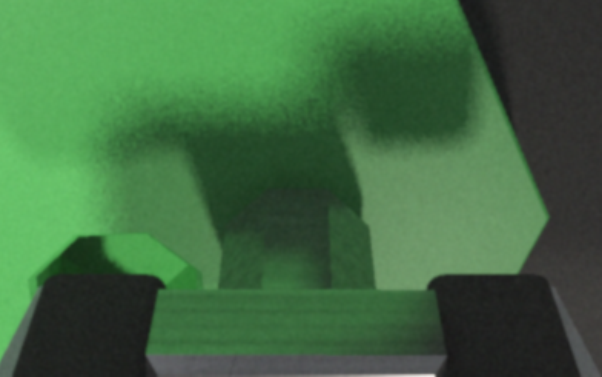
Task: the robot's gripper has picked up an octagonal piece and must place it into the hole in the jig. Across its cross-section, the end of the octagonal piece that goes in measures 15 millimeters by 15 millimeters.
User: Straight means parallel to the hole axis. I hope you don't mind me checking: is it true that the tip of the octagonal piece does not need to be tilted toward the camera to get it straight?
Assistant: No

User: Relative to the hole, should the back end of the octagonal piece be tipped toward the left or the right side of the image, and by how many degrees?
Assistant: Toward the right side, 2 degrees

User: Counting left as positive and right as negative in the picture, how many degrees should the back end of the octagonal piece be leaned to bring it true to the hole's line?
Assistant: -2°

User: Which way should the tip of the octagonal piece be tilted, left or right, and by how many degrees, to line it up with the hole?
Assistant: Left, 2 degrees

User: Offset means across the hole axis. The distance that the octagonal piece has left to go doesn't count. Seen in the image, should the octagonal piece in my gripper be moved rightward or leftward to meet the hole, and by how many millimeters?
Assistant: Leftward, 18.7 mm

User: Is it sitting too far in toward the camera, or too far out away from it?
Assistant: Too far in toward the camera

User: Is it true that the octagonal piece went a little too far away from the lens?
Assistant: No
